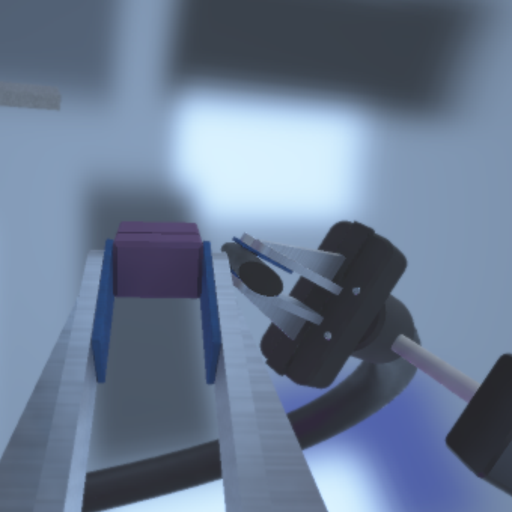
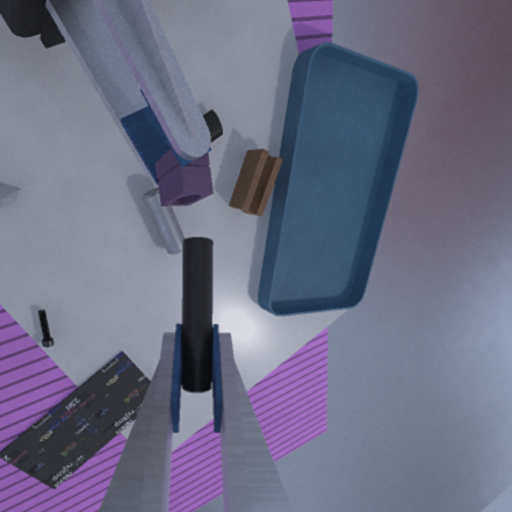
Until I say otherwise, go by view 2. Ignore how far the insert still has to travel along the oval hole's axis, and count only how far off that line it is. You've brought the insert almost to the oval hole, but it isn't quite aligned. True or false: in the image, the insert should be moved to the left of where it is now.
True

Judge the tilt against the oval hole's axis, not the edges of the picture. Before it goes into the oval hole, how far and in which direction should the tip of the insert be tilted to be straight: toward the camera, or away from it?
5° toward the camera

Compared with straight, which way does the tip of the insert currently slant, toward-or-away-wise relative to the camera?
Away from the camera

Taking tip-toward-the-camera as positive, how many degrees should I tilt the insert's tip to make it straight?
5 degrees

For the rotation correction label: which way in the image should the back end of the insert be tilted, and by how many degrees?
Right, 8°

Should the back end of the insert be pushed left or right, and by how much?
Right, 8°

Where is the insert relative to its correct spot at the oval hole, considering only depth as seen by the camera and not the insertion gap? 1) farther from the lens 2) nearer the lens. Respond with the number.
2
